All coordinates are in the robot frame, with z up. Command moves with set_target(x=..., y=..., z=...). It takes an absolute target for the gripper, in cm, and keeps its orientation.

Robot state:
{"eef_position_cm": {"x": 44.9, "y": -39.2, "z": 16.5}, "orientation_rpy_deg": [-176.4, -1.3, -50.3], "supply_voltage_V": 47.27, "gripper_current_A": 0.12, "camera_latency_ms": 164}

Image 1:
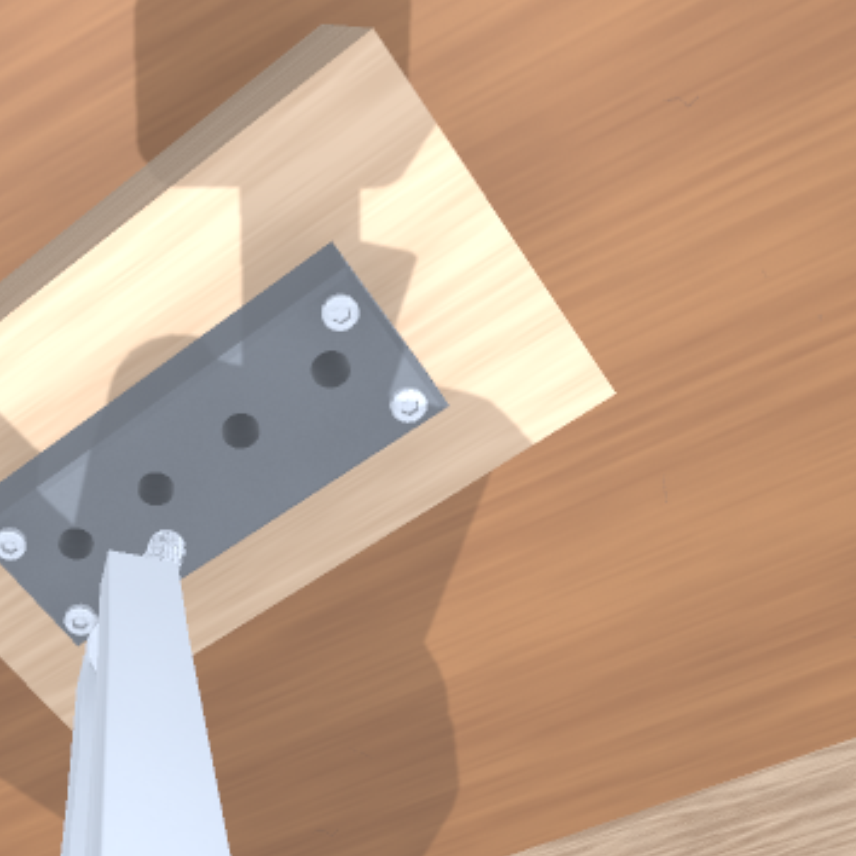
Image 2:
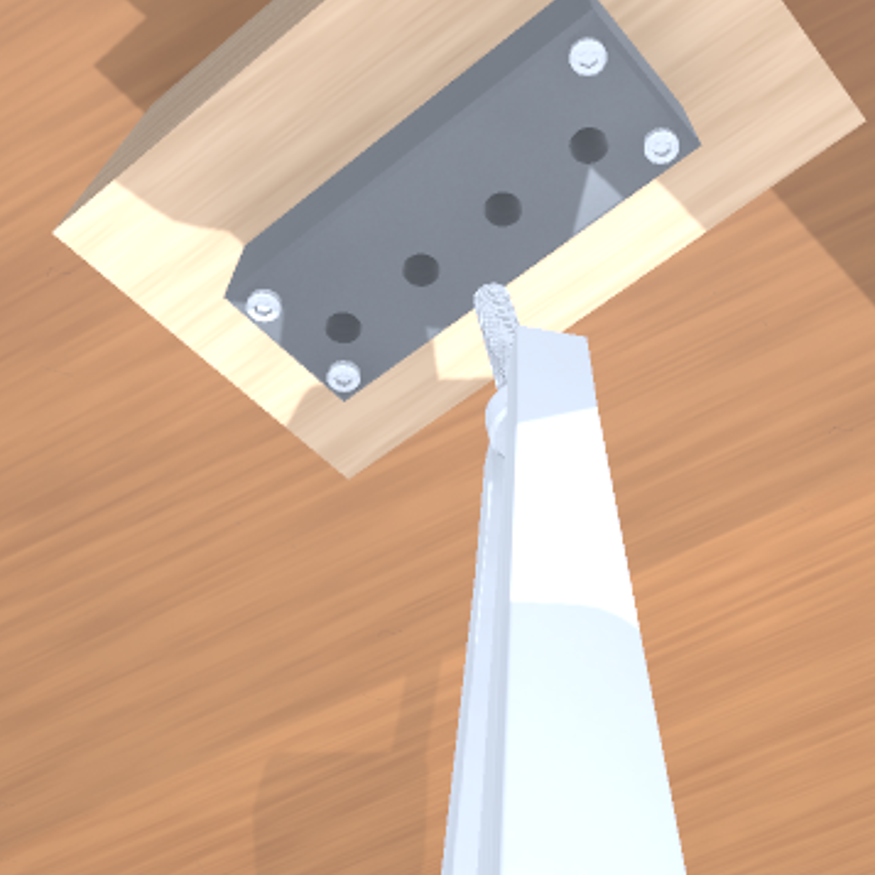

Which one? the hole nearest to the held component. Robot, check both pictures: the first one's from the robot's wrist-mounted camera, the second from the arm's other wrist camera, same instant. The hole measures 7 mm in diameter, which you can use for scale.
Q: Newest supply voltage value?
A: 47.27 V

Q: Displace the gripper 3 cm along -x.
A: set_target(x=41.9, y=-39.2, z=16.5)

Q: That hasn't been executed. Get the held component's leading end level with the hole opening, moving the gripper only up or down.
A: set_target(x=44.9, y=-39.2, z=14.0)
